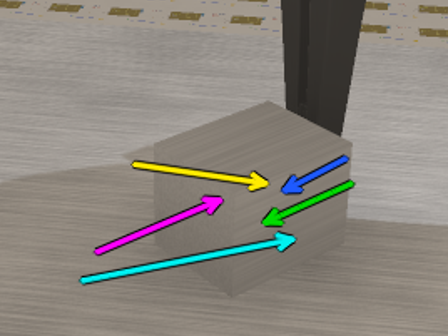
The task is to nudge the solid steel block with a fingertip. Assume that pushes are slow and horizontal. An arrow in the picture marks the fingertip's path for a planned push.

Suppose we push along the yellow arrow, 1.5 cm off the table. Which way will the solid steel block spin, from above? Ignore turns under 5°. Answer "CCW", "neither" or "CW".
CW
